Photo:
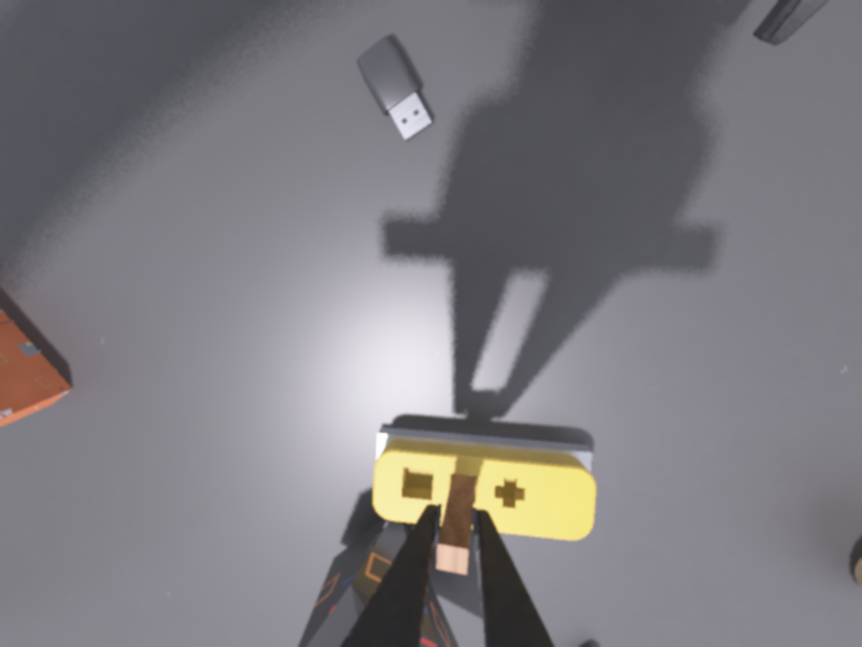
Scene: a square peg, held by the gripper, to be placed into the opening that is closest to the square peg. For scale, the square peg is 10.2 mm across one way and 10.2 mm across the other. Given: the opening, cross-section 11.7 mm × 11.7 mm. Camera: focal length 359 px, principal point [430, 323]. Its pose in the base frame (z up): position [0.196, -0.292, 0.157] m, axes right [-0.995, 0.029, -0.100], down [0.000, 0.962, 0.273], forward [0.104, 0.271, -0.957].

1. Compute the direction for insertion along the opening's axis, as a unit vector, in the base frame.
[0.02, 0.24, -0.97]
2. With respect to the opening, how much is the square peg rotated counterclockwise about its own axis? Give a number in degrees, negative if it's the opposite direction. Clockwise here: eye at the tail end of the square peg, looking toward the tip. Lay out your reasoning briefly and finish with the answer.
Across its tip, its midline runs from [451, 483] to [475, 486]
Matched to the opening, that would run from [451, 483] to [475, 486]
So it's rolled about 0°
So: 0
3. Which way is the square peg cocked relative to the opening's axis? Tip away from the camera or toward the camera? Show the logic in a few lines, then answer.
If it were straight, the square peg would be seen about 26° from end-on
It's seen about 38° from end-on
Its tail end leans 38 - 26 = 12° away from the camera, so its tip points toward the camera
So: toward
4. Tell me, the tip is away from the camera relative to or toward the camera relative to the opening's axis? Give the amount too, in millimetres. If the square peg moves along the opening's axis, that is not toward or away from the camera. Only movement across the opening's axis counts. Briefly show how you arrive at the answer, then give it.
Tip at [463, 484], opening at [463, 488]
Gap along the axis ≈ 3.0 mm
Pushed straight in, it lands at [463, 481]
Its miss has a component of 6.8 px toward the camera
Scale that way ≈ 2.22 px/mm
Offset = 6.8 / 2.22 = 3.1 mm
So: 3.1 mm toward
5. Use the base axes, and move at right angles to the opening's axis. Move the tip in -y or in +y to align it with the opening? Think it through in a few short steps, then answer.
Move right ≈ -0.2 mm, along [-1.00, 0.00, -0.01]
Move away from the camera ≈ 3.1 mm, along [0.00, 0.97, 0.24]
y: -0.2 × 0.0 + 3.1 × 0.97 = 3.0 mm
So: +y
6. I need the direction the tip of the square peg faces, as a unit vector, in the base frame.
[-0.09, 0.04, -1.00]
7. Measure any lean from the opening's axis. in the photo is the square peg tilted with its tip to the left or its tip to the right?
right
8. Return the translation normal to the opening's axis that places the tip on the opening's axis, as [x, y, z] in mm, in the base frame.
[0.2, 3.0, 0.7]
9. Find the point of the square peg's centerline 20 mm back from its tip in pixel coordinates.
[458, 519]
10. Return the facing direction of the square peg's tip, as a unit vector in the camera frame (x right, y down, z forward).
[0.19, -0.23, 0.95]
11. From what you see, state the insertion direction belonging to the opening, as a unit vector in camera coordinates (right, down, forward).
[0.09, -0.03, 1.00]
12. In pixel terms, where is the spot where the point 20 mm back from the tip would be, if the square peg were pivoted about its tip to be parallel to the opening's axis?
[463, 510]
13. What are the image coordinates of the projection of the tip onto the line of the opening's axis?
[463, 491]
